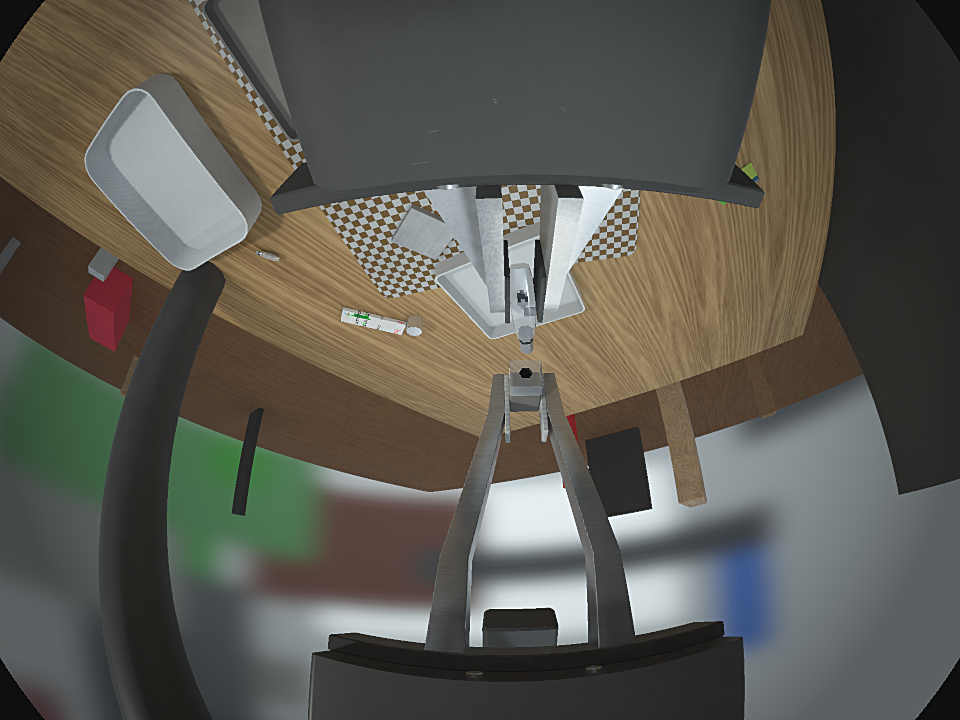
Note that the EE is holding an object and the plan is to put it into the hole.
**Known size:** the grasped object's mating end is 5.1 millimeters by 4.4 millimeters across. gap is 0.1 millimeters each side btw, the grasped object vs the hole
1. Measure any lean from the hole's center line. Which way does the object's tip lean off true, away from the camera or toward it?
Toward

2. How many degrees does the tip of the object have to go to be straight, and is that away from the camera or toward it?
16°, away from the camera

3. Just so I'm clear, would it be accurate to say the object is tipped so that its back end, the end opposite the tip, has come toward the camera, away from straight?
No

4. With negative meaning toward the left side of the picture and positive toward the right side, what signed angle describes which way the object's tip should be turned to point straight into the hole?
-7°

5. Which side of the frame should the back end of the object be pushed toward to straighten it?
Right

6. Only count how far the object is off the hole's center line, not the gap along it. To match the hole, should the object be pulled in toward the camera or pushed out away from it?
Pulled in

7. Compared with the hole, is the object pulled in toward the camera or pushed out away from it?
Pushed out
